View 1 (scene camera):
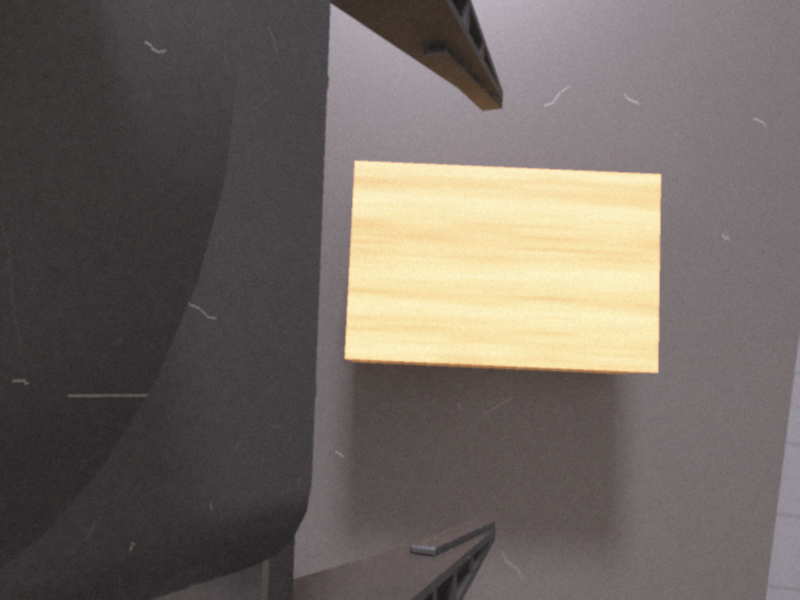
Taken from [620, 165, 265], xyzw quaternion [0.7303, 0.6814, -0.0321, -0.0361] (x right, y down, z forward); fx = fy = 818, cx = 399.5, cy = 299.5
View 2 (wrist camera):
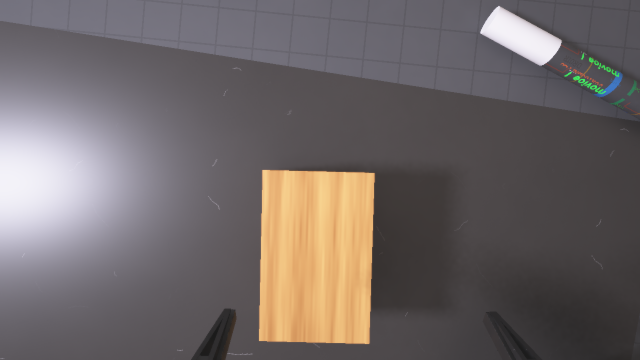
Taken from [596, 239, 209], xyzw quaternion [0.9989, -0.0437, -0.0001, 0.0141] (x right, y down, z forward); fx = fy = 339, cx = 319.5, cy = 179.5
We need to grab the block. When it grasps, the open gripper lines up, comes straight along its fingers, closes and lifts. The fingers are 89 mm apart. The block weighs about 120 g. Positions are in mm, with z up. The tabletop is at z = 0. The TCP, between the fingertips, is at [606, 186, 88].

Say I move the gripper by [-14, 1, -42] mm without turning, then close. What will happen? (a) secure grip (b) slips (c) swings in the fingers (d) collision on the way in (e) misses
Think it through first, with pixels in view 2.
Open fingertips: [228, 277] and [412, 279]
Their height above the table: 46 mm
Way in: clear.
Between the pads: nothing. They close 1 mm short of it.
Answer: e

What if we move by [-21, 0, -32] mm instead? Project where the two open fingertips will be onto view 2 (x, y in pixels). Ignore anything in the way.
[207, 287] and [403, 289]
